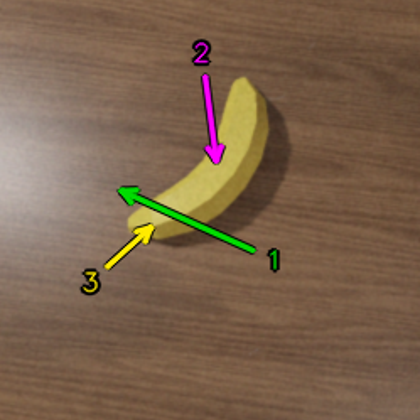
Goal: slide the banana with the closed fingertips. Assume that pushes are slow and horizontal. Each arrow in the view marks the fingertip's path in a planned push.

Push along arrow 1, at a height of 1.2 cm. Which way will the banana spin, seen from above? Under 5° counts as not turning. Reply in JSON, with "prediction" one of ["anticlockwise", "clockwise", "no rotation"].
{"prediction": "clockwise"}
